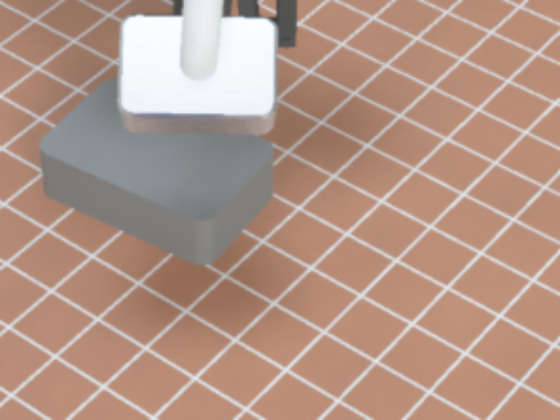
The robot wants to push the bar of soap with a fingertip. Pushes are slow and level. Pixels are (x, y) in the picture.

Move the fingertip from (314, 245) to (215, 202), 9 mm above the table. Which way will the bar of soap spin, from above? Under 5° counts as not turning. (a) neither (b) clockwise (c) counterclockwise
a
